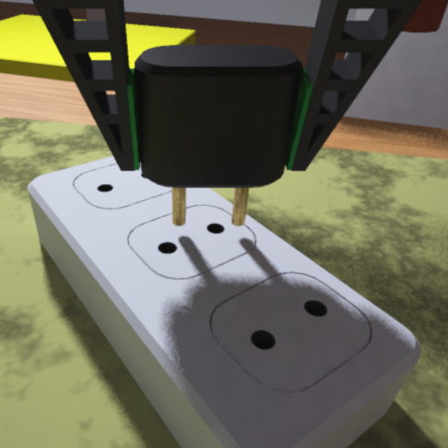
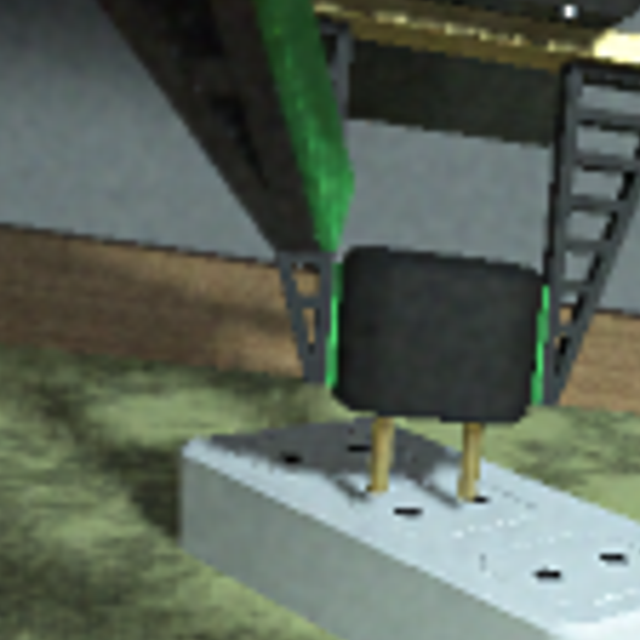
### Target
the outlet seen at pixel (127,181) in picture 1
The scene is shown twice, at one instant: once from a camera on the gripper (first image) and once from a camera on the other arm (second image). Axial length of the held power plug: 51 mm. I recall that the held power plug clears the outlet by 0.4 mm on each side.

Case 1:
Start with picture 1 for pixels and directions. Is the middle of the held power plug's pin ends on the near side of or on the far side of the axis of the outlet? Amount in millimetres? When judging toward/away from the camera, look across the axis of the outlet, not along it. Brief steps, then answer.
Picture 1: leading end at [208, 223], outlet at [127, 181]
Picture 2: leading end at [422, 495], outlet at [581, 566]
Let g be the gap along the axis, d the offset away from picture 1's camera, and s the offset to the right in picture 1
s ≈ 28.5 mm
In picture 1 it looks -14.4 mm out along the axis: 0.87 g + 0.49 d - 0.05 s = -14.4
In picture 2 it looks 11.4 mm out along the axis: 0.94 g - 0.34 d - 0.09 s = 11.4
Solving: g = 3.2 mm, d = -32.2 mm
Answer: Near side, 32.2 mm
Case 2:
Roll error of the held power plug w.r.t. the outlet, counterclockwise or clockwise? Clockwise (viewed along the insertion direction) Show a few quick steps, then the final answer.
Across its leading end, its midline runs from [172, 223] to [244, 223]
Matched to the outlet, that would run from [178, 235] to [236, 211]
So it's rolled about 34° clockwise
Answer: Clockwise
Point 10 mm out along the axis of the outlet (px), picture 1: [126, 157]
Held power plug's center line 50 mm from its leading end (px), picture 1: [218, 59]
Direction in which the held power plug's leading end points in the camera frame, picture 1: [0.00, 0.77, 0.64]
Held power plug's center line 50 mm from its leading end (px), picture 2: [445, 264]
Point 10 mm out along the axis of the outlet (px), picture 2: [587, 520]
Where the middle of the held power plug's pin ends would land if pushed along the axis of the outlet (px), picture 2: [421, 509]
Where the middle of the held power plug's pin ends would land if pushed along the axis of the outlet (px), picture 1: [207, 231]
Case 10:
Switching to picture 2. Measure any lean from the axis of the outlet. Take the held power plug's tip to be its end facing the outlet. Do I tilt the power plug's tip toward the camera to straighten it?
No.
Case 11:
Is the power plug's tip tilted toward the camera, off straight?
Yes.
